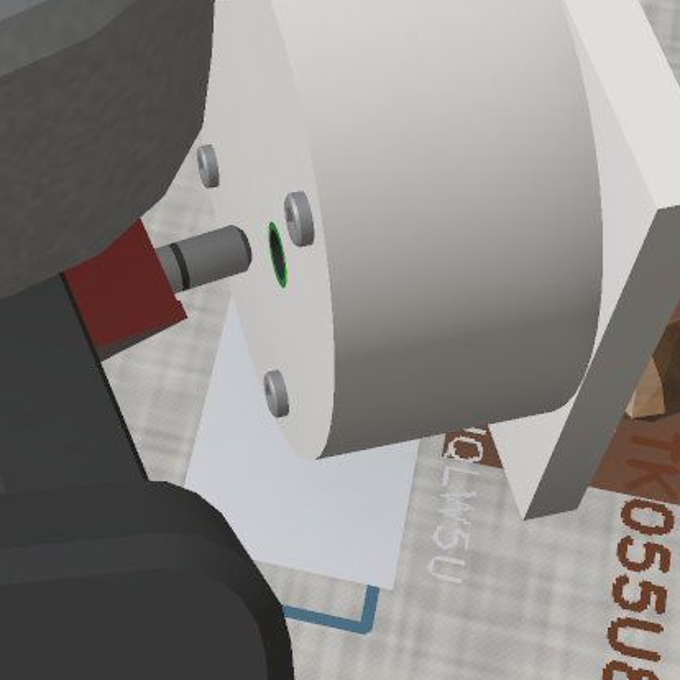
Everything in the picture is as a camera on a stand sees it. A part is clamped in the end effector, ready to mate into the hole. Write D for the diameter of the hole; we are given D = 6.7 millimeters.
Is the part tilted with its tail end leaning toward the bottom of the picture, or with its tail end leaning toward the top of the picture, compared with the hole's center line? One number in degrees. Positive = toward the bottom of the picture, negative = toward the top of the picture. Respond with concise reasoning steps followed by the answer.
Tip at (245, 245)
10 mm back along its center line: (173, 268)
If it were straight, that would be at (170, 260)
The difference has a component of 8.6 px toward the bottom of the picture
At about 7.73 px/mm, that's 8.6 / 7.73 = 1.1 mm
Its tail end leans asin(1.1 / 10) = 6° that way, so its tip points toward the top of the picture
So: 6
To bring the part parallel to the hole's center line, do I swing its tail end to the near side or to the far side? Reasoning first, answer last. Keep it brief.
If it were straight, the part would be seen about 80° from end-on
It's seen about 76° from end-on
Its tail end leans 80 - 76 = 4° to the near side, so its tip points to the far side
So: far side
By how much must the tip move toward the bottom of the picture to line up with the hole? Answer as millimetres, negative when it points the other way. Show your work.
Tip at (245, 245), hole at (277, 254)
Gap along the axis ≈ 3.3 mm
Pushed straight in, it lands at (270, 241)
Its miss has a component of 14.8 px toward the top of the picture
Scale that way ≈ 7.73 px/mm
Offset = 14.8 / 7.73 = 1.9 mm
So: 1.9
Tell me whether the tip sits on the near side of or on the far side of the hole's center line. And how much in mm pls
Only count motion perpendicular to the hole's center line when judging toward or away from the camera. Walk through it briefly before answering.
Tip at (245, 245), hole at (277, 254)
Gap along the axis ≈ 3.3 mm
Pushed straight in, it lands at (270, 241)
Its miss has a component of 4.2 px to the far side
Scale that way ≈ 1.47 px/mm
Offset = 4.2 / 1.47 = 2.9 mm
So: 2.9 mm to the far side
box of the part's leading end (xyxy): [239, 229, 252, 262]
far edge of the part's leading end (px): (241, 246)
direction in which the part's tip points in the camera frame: [0.94, -0.30, 0.16]
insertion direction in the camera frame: [0.98, -0.19, 0.09]
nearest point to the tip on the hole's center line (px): (252, 259)
